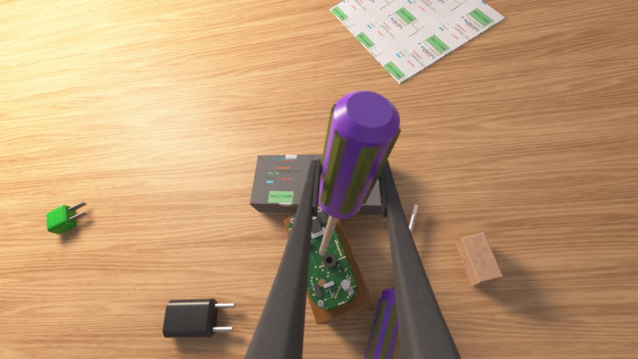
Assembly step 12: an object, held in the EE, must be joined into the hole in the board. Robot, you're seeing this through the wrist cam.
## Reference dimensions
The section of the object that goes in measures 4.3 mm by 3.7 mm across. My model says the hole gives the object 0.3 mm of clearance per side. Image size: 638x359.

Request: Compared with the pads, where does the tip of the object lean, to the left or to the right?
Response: left
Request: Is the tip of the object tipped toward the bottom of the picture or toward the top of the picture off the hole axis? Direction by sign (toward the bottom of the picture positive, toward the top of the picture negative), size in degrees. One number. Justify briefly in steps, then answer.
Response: Tip at (322, 252)
50 mm back along its center line: (331, 223)
If it were straight, that would be at (303, 233)
The difference has a component of 9.9 px toward the top of the picture
At about 1.97 px/mm, that's 9.9 / 1.97 = 5.0 mm
Its tail end leans asin(5.0 / 50) = 6° that way, so its tip points toward the bottom of the picture
=> +6
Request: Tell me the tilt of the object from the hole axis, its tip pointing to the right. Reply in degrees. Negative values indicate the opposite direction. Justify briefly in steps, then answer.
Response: Tip at (322, 252)
50 mm back along its center line: (331, 223)
If it were straight, that would be at (303, 233)
The difference has a component of 28.0 px to the right
At about 1.98 px/mm, that's 28.0 / 1.98 = 14.1 mm
Its tail end leans asin(14.1 / 50) = 16° that way, so its tip points to the left
=> -16
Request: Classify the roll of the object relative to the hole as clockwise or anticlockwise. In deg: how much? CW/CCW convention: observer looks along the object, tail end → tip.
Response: Unclear from this view: probably between 56° clockwise and 16° clockwise. I'd look again from closer, or from another side.
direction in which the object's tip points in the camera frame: [-0.09, 0.48, 0.87]
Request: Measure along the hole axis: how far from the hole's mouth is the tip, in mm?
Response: Can't tell exactly when looking along the axis: roughly 16 to 42 mm. A look from the side would help.
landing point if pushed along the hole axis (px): (329, 260)
